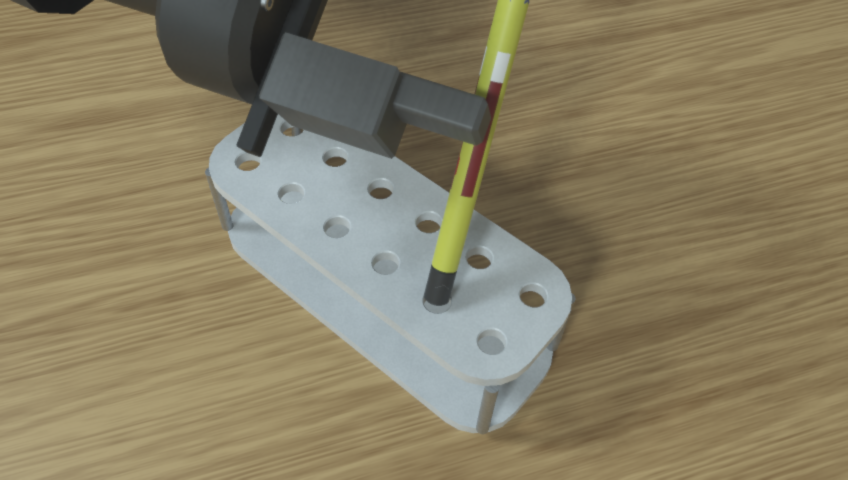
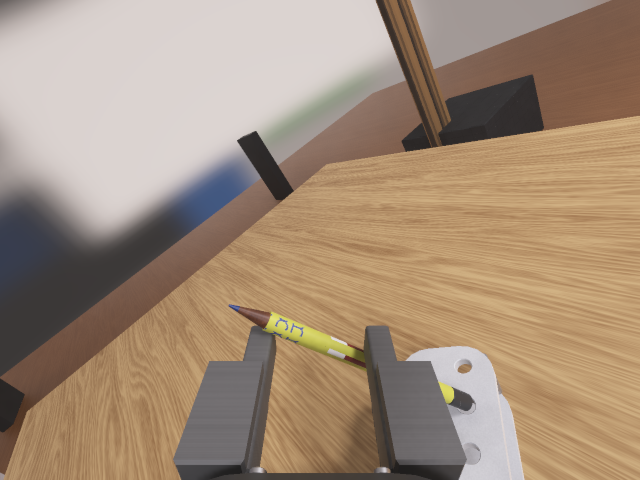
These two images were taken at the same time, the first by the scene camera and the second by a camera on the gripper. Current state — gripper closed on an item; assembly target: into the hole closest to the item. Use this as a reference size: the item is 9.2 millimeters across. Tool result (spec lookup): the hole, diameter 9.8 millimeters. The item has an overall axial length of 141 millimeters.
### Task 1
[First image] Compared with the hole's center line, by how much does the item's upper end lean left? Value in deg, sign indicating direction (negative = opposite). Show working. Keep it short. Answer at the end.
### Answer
Lower end at (435, 300)
50 mm back along its center line: (469, 170)
If it were straight, that would be at (442, 216)
The difference has a component of 24.4 px right
At about 3.19 px/mm, that's 24.4 / 3.19 = 7.6 mm
Its upper end leans asin(7.6 / 50) = 9° that way, so its lower end points left
Final answer: -9
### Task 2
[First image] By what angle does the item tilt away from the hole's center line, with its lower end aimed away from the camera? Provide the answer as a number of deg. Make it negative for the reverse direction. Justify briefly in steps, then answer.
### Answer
If it were straight, the item would be seen about 31° from end-on
It's seen about 61° from end-on
Its upper end leans 61 - 31 = 30° farther from the camera, so its lower end points closer to the camera
Final answer: -30
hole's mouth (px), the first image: (437, 300)
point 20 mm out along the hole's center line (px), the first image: (439, 270)
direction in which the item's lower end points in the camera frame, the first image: [-0.21, 0.88, 0.42]
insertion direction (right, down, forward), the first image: [-0.03, 0.57, 0.82]
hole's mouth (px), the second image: (465, 405)
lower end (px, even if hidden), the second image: (467, 402)
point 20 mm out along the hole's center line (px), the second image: (454, 384)
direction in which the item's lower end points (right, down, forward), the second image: [0.87, 0.43, 0.25]
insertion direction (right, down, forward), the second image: [0.49, 0.76, 0.43]
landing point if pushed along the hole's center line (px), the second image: (468, 404)
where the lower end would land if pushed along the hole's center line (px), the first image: (435, 303)
